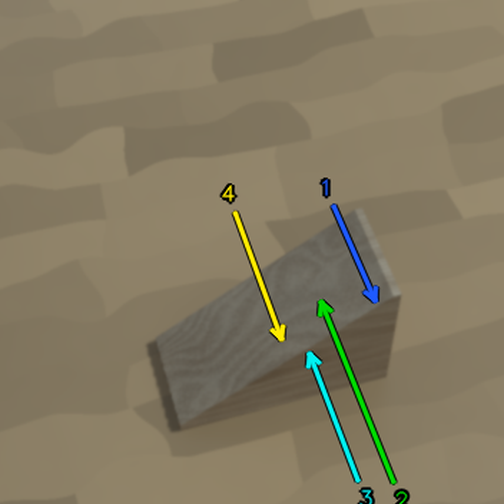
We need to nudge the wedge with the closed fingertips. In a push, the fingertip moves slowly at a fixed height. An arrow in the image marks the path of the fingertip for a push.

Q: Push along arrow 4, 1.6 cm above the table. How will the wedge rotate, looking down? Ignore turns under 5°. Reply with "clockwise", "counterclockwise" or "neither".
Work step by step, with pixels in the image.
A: The push goes from (235, 213) to (281, 339).
In the image, it goes mostly down.
The center of mass is at (300, 325).
The push's line passes left of the center of mass.
Pushing down, left of the center of mass, turns it counterclockwise.
Answer: counterclockwise
